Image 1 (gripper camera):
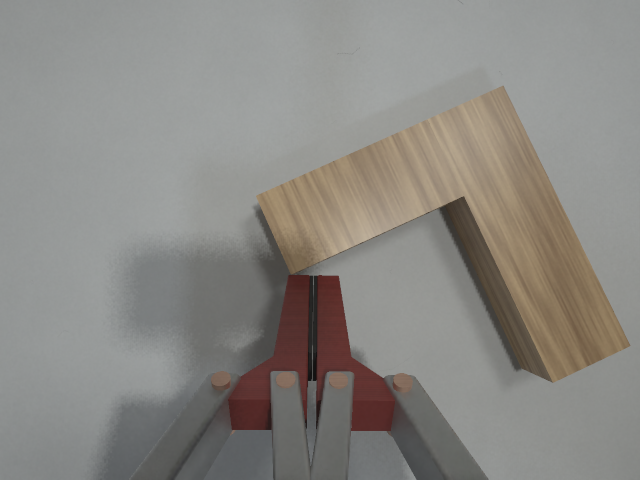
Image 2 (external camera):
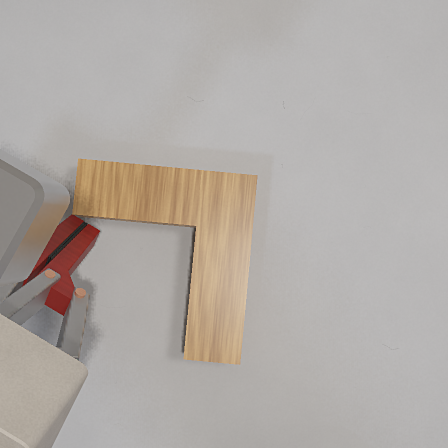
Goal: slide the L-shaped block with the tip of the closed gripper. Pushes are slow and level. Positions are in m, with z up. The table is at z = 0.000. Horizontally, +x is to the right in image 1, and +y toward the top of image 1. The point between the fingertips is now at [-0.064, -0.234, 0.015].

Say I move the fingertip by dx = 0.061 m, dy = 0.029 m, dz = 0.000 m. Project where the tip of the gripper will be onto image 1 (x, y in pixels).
[499, 200]

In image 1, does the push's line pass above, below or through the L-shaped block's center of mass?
Through it

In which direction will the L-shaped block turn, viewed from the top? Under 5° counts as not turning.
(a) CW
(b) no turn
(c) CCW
b

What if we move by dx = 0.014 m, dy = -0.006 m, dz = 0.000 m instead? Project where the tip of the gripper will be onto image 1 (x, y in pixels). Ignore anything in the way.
[356, 307]
